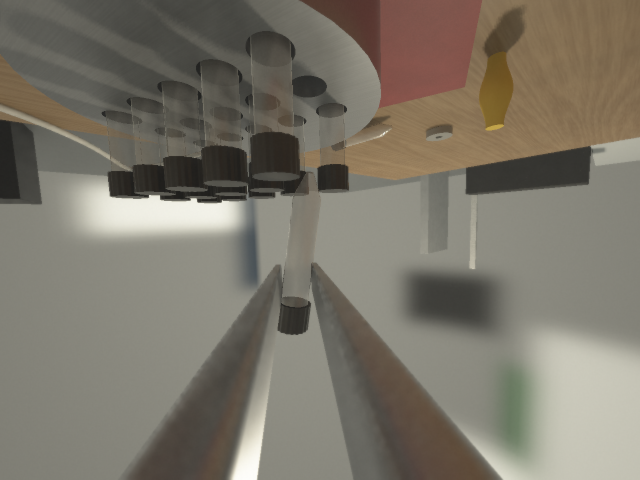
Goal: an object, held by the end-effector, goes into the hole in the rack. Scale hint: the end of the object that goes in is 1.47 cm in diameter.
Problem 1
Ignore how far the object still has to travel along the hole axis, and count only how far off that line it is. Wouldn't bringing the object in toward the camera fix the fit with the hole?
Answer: Yes
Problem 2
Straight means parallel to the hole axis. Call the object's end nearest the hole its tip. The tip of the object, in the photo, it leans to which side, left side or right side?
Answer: right
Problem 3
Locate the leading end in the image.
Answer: (310, 172)
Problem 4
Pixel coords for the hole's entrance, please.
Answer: (307, 87)
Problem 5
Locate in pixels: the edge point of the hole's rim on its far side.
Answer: (308, 97)
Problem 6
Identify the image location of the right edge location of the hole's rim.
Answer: (326, 87)
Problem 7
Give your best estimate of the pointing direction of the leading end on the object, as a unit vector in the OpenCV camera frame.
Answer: [0.13, -0.99, -0.07]
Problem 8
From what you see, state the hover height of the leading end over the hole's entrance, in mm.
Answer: 38 mm
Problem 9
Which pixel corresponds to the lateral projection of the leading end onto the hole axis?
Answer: (310, 169)
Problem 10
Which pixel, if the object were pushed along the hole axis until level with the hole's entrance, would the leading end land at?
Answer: (307, 94)
